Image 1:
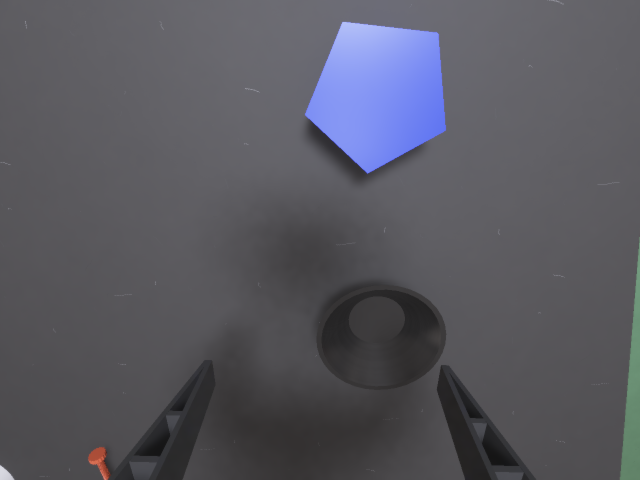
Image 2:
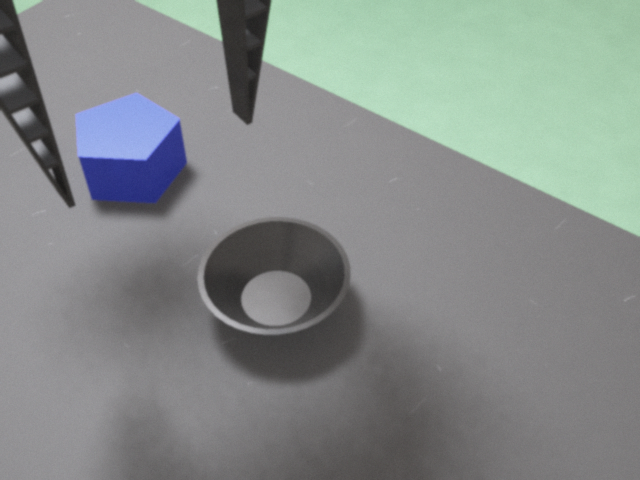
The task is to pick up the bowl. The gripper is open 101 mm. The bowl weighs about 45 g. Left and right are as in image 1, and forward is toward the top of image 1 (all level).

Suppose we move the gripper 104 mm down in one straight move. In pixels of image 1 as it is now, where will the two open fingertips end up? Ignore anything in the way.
(256, 266) and (398, 269)

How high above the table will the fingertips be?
4 mm

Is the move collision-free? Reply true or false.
false
